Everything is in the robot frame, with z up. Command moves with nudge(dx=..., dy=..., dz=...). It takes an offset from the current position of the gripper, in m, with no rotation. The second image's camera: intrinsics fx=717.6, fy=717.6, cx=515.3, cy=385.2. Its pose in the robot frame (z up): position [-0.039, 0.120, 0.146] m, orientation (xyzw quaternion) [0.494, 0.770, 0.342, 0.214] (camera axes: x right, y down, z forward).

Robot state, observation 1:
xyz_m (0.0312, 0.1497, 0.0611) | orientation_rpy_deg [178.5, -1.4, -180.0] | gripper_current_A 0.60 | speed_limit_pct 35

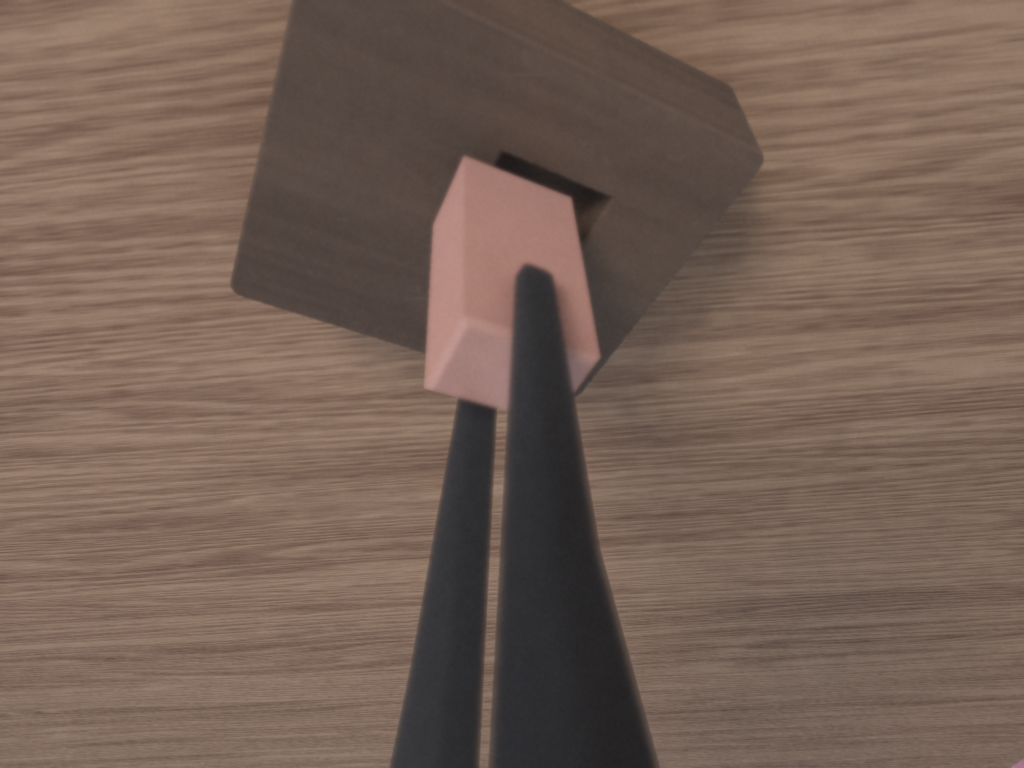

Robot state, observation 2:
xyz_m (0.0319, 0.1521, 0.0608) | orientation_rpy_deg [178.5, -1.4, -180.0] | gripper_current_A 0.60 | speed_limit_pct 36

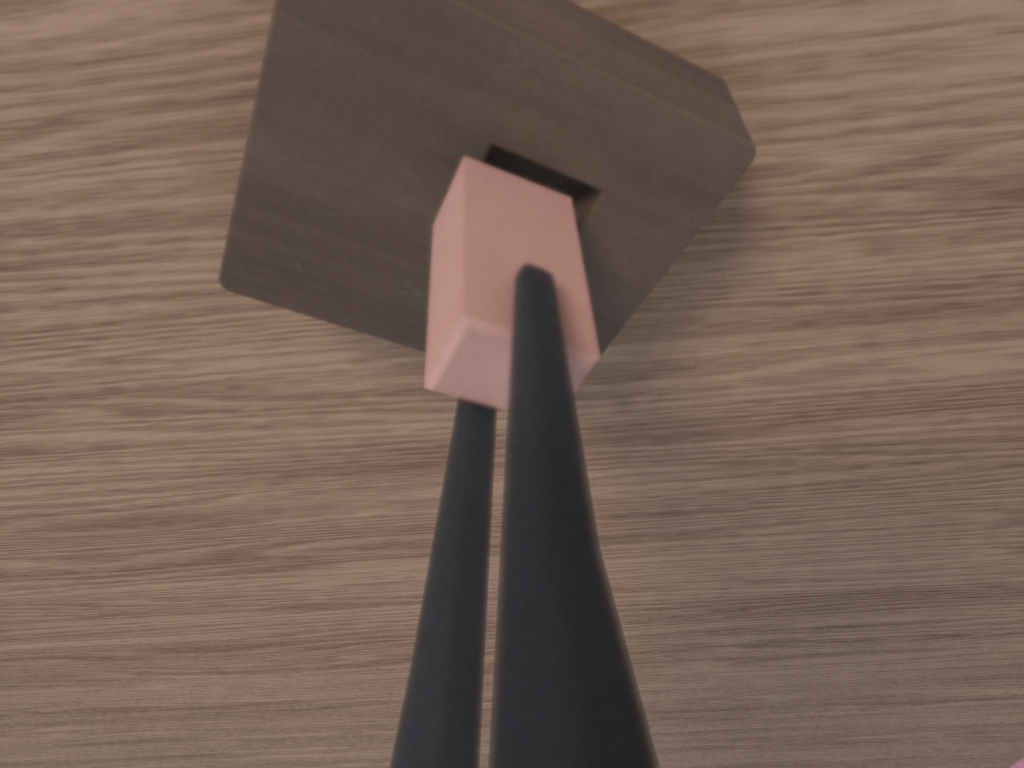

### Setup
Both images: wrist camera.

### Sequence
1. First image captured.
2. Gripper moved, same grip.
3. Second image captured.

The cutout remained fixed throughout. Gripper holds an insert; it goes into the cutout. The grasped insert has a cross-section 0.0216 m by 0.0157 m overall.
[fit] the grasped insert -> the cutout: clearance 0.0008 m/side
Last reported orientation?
[178.5, -1.4, -180.0]
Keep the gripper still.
nudge(dx=0.0000, dy=0.0000, dz=0.0000)
